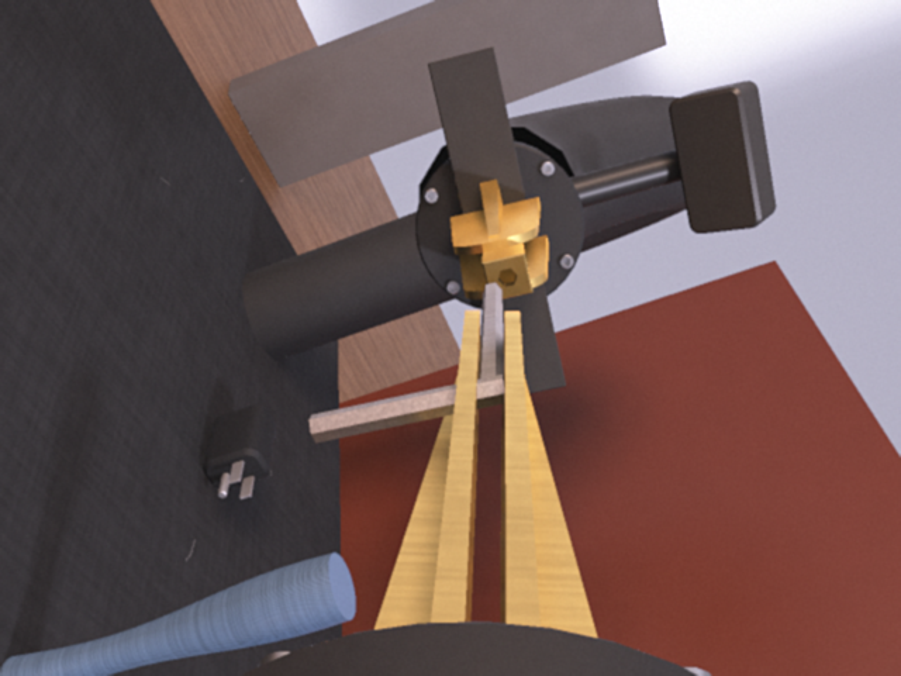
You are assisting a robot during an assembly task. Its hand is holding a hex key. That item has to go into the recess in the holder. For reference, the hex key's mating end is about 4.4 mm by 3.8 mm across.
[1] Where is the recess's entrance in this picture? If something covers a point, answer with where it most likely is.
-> (507,277)

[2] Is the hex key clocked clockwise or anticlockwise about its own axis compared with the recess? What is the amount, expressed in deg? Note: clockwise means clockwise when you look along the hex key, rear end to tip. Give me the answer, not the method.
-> 0°

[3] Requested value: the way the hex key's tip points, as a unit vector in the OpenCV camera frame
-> [0.05, -0.24, 0.97]

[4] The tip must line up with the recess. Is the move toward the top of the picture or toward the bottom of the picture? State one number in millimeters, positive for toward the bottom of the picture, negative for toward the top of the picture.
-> 0

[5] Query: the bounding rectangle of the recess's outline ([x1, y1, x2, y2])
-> [498, 268, 517, 286]

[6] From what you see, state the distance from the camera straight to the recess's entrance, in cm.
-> 22.9 cm

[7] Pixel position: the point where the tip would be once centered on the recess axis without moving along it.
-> (508,292)

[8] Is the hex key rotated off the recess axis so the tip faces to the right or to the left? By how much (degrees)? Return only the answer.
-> 0°

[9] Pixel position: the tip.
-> (492,291)

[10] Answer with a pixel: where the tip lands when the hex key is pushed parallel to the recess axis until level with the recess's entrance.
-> (492,276)

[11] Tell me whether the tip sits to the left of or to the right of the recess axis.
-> left

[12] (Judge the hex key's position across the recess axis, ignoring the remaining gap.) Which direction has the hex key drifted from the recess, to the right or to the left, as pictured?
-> It has drifted to the left.

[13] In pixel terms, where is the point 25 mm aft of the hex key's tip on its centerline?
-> (492,314)
